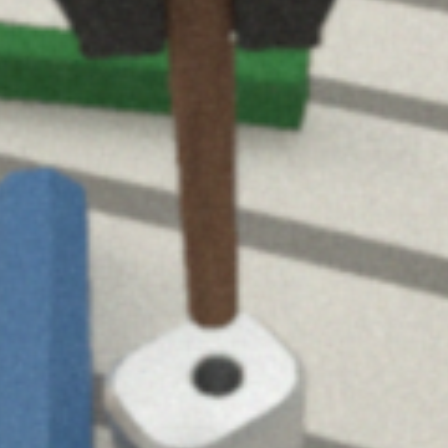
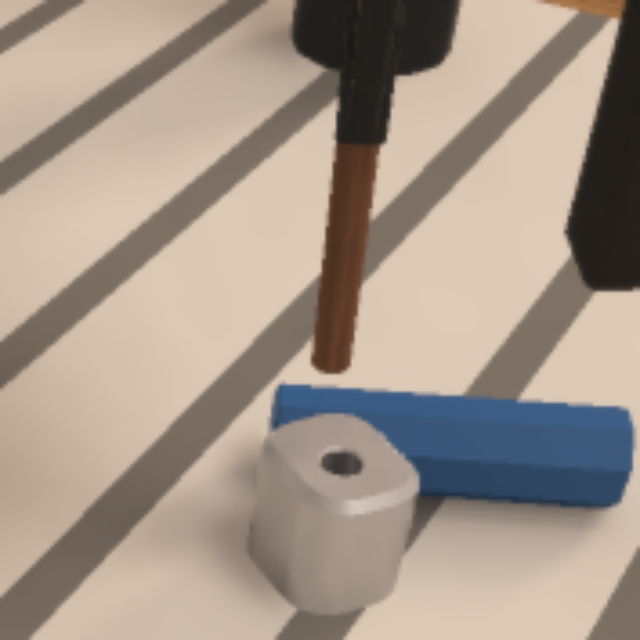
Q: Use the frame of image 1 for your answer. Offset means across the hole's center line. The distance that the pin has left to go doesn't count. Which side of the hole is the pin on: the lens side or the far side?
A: the lens side
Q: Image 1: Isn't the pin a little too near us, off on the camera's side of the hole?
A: Yes
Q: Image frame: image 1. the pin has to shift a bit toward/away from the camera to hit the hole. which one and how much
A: away, 5.0 mm
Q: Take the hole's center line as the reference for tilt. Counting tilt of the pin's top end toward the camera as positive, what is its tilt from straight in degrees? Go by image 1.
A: 2°
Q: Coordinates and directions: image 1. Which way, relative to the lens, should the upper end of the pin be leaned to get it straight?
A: Away from the lens
